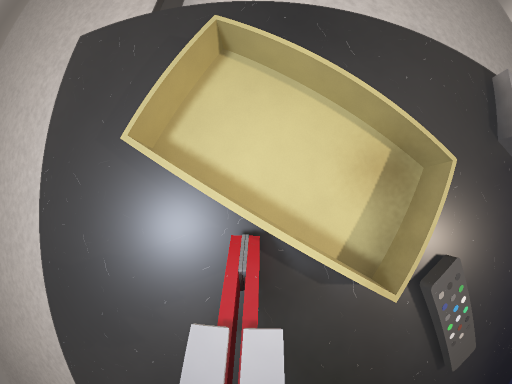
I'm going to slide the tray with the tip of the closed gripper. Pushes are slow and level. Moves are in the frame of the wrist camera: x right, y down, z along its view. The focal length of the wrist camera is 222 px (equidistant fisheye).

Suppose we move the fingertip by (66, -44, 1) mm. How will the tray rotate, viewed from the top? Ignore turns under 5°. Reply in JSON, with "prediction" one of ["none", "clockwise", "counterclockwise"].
{"prediction": "counterclockwise"}

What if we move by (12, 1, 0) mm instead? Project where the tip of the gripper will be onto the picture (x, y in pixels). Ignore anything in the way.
(263, 247)

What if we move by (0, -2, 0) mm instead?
(246, 243)
